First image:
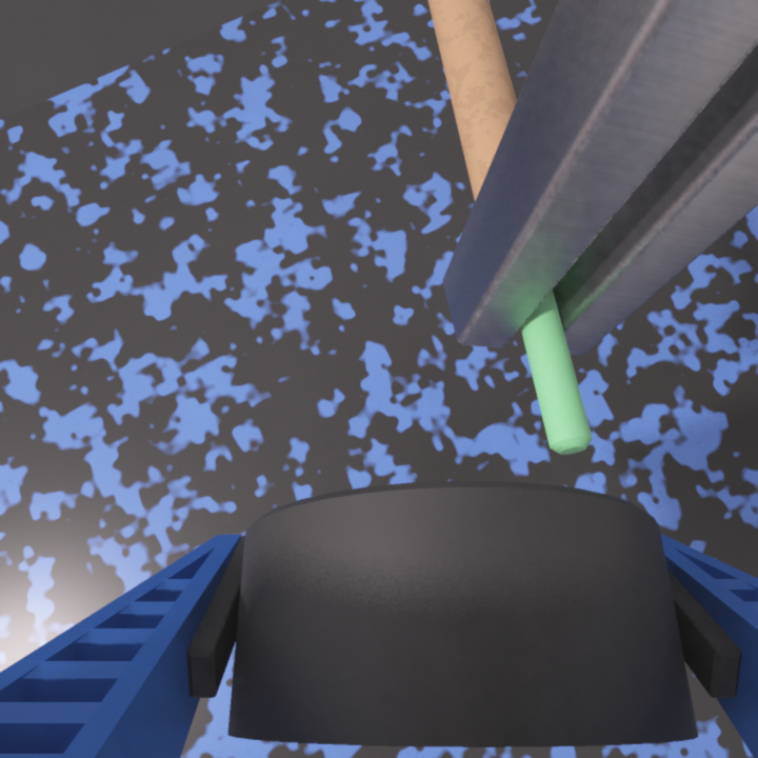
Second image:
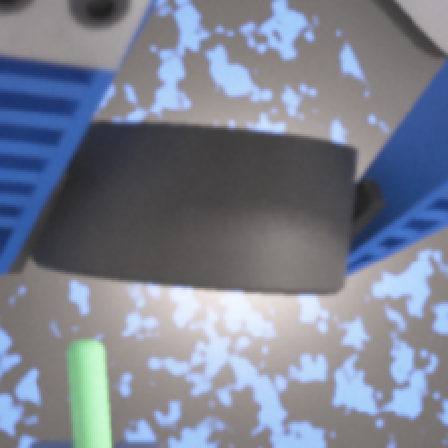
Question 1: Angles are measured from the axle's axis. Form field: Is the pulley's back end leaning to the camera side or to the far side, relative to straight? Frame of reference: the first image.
The back end leans 6° to the camera side.
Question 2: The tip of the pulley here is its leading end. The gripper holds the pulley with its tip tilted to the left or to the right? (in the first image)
The tip is tilted to the right.
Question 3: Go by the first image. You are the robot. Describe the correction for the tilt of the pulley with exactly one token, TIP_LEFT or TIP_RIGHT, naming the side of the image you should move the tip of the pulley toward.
TIP_LEFT
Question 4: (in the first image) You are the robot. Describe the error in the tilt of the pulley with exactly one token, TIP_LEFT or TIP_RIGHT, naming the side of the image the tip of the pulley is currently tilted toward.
TIP_RIGHT
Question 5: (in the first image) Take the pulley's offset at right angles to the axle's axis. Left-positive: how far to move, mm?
-16.1 mm
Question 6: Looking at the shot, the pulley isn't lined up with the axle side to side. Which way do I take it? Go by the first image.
Right
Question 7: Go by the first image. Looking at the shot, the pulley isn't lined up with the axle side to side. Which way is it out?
Left
